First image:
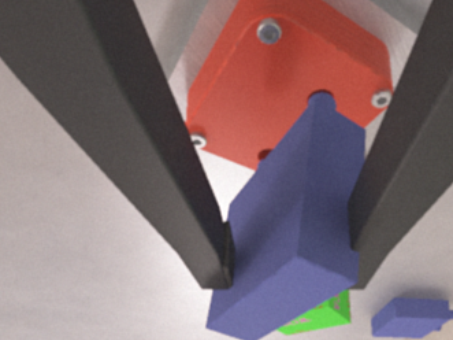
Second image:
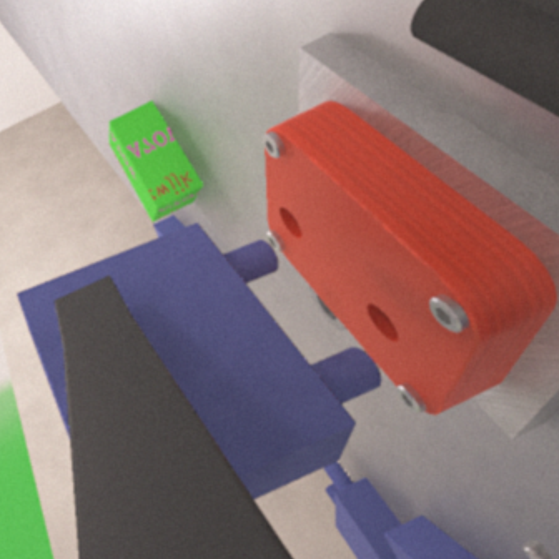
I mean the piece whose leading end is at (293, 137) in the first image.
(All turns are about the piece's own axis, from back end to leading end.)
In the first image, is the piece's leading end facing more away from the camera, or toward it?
Away

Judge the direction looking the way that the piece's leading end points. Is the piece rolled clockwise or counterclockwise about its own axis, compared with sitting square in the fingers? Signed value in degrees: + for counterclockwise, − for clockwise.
-31

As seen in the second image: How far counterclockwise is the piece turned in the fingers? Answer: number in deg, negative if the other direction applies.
-31

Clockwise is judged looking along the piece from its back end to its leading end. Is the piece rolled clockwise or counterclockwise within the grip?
Clockwise
